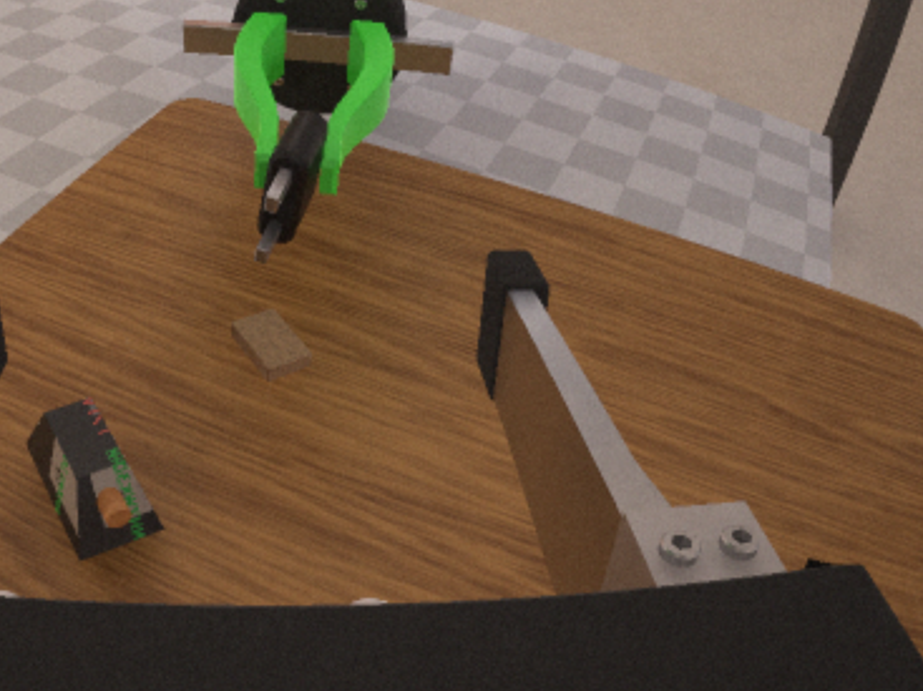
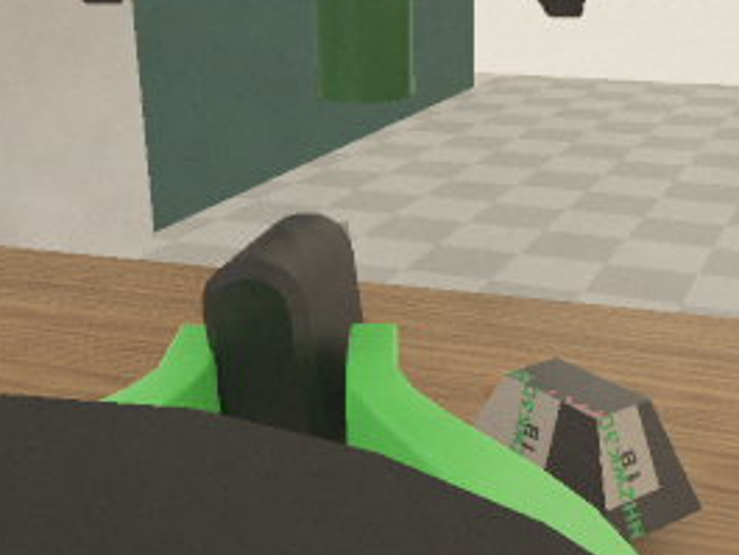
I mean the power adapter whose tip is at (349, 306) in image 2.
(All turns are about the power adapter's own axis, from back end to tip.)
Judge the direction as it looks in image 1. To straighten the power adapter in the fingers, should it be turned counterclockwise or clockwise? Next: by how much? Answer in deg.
Counterclockwise, 7 deg
